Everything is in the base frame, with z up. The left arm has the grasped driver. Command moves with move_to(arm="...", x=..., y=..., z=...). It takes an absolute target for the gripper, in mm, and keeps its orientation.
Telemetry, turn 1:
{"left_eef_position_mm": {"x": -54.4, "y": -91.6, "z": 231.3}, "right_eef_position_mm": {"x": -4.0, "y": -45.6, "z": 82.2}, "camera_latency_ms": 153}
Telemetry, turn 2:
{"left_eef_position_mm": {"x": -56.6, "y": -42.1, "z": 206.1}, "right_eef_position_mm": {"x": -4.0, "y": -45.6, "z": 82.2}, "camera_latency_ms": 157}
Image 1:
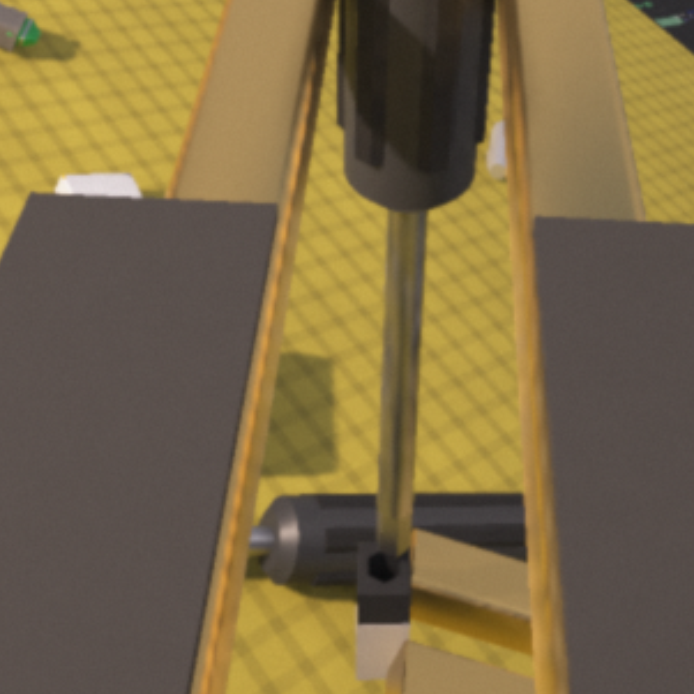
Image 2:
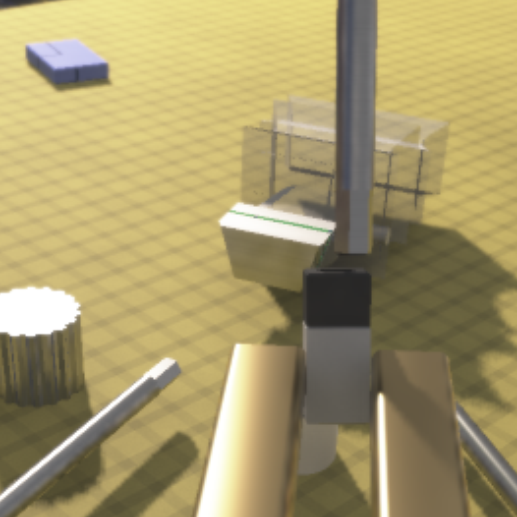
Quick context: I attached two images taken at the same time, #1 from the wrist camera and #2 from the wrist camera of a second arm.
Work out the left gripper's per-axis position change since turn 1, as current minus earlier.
{"x": -2.2, "y": 49.5, "z": -25.2}

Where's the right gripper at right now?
{"x": -4.0, "y": -45.6, "z": 82.2}

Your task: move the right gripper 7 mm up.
move_to(arm="right", x=-4.0, y=-45.6, z=89.2)
